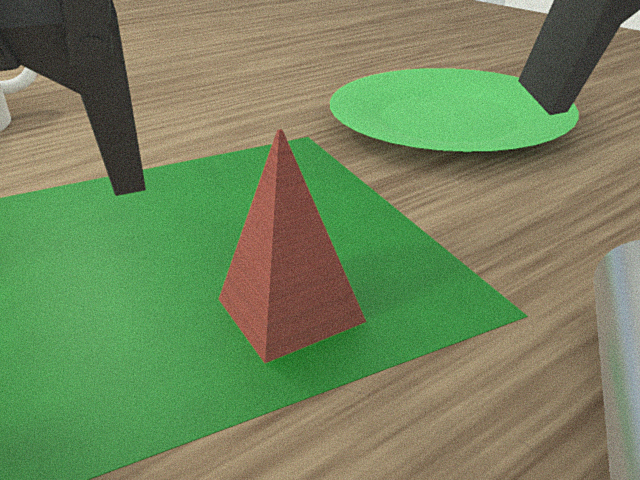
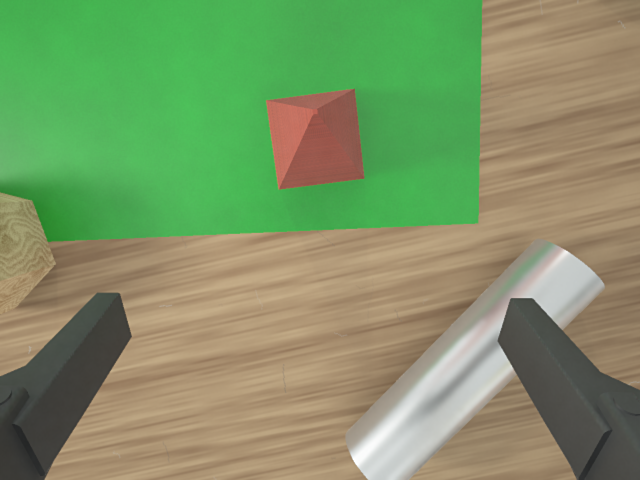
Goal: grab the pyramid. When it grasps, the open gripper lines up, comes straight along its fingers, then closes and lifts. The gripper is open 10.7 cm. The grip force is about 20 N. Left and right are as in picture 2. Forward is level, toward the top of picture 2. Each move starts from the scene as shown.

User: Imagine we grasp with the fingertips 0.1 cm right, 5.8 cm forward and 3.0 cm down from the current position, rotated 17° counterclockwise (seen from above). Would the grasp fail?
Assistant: No

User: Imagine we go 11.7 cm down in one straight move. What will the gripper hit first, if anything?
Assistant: The table

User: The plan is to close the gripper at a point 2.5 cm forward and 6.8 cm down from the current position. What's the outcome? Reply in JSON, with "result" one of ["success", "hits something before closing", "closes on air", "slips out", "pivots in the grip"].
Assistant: {"result": "closes on air"}

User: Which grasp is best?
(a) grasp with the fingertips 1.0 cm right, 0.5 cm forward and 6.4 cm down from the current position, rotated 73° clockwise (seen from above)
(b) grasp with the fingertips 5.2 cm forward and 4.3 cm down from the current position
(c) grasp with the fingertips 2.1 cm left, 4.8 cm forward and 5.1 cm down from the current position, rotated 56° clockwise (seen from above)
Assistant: (b)

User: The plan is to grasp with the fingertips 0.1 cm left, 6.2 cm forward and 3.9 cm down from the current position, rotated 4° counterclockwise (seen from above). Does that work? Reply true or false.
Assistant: true

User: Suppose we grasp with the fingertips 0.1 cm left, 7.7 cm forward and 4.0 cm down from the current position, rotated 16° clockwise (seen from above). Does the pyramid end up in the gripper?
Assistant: No.

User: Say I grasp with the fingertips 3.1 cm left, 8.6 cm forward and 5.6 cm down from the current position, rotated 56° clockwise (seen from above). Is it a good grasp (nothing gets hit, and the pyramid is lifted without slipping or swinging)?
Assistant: No.
